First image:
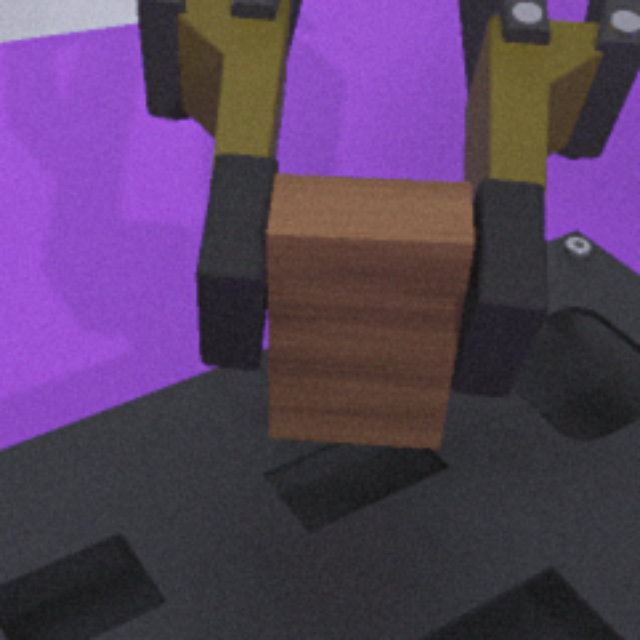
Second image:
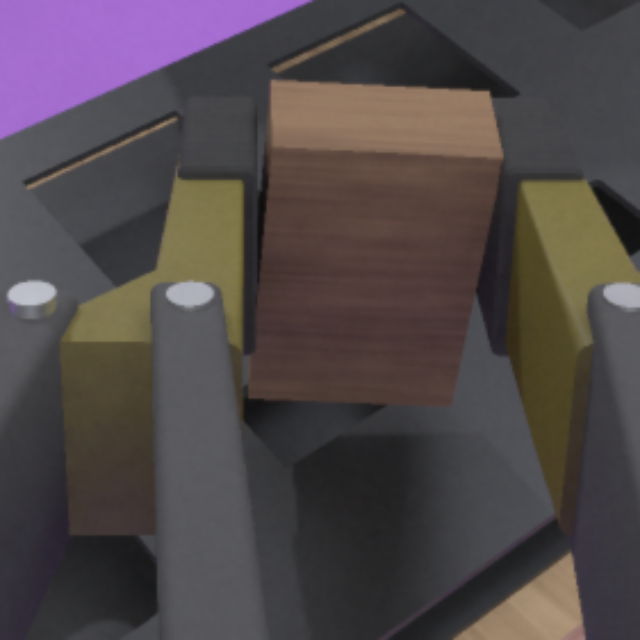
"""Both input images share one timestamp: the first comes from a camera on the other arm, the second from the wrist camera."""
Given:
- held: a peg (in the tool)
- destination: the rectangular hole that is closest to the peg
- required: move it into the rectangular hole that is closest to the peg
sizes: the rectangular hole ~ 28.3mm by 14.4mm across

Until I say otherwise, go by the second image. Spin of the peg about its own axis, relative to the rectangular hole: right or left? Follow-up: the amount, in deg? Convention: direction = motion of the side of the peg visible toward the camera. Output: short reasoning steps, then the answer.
Across its tip, its midline runs from [247, 361] to [445, 370]
Matched to the rectangular hole, that would run from [268, 407] to [420, 326]
So it's rolled about 37° left
Answer: Left, 37°
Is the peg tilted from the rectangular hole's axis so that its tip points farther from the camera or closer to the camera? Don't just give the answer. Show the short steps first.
Tip at [347, 366]
30 mm back along its center line: [372, 197]
If it were straight, that would be at [364, 210]
The difference has a component of 15.1 px farther from the camera
At about 5.72 px/mm, that's 15.1 / 5.72 = 2.6 mm
Its upper end leans asin(2.6 / 30) = 5° that way, so its tip points closer to the camera
Answer: Closer
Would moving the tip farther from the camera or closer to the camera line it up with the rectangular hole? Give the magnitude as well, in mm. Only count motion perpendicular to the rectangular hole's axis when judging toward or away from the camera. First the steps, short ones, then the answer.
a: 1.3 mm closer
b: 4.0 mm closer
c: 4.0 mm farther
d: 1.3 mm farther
The second image: tip at [347, 366], rectangular hole at [333, 384]
The first image: tip at [355, 411], rectangular hole at [356, 470]
Let g be the gap along the axis, d the offset away from the second image's camera, and s the offset to the right in the second image
s ≈ 1.6 mm
In the second image it looks 2.7 mm out along the axis: 0.62 g + 0.78 d = 2.7
In the first image it looks 9.4 mm out along the axis: 0.68 g - 0.74 d + 0.04 s = 9.4
Solving: g = 9.4 mm, d = -4.0 mm
Answer: c
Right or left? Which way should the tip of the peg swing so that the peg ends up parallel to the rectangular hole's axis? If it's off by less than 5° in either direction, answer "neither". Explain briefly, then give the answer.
Tip at [347, 366]
30 mm back along its center line: [372, 197]
If it were straight, that would be at [364, 210]
The difference has a component of 6.8 px right
At about 8.11 px/mm, that's 6.8 / 8.11 = 0.8 mm
Its upper end leans asin(0.8 / 30) = 2° that way, so its tip points left
Answer: neither
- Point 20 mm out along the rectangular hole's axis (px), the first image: [368, 383]
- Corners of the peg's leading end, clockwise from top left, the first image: [277, 377], [438, 387], [439, 449], [269, 437]
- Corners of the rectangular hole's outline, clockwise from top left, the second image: [223, 398], [376, 309], [441, 371], [285, 468]
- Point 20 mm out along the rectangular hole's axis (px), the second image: [343, 290]
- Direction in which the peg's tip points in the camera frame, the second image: [-0.07, 0.80, 0.59]
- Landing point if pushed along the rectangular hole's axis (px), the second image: [342, 409]
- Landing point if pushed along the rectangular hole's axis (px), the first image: [350, 451]
